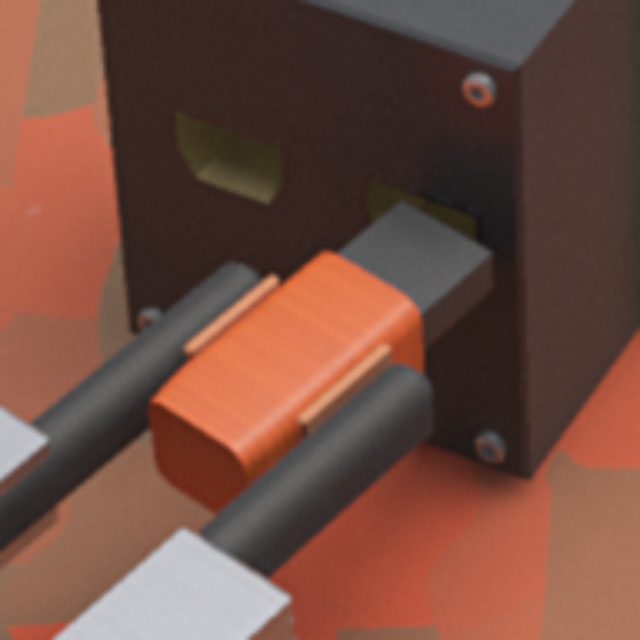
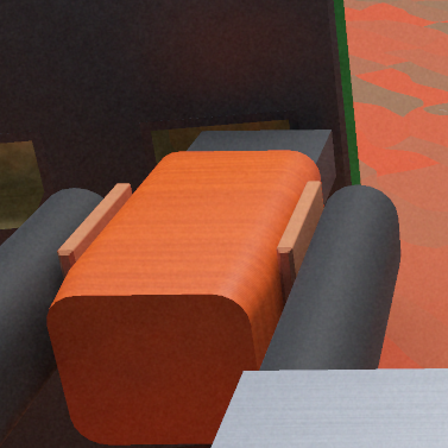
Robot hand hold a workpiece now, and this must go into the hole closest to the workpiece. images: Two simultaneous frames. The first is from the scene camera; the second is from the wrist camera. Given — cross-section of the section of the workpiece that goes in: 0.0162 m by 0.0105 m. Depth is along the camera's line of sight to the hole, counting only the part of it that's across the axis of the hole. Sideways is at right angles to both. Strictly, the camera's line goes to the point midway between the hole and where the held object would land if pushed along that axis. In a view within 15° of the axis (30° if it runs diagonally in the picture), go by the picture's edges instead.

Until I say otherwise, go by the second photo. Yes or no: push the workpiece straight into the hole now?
No. Tilt the workpiece's tail end 11.3° right and 3.4° towards the camera, pivoting on its leading end. Move the workpiece 6 mm left and 1 mm away from the camera. Then slide it straight in.
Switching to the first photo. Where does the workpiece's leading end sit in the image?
[448, 253]
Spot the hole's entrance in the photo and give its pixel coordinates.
[422, 228]
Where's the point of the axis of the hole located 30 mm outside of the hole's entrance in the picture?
[303, 374]
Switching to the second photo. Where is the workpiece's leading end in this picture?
[272, 168]
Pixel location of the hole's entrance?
[226, 166]
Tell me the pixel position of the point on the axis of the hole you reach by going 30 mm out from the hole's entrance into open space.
[213, 267]
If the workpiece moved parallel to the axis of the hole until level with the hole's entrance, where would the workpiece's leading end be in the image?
[272, 161]
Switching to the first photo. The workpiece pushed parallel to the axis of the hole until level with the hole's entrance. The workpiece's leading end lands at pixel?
[459, 240]
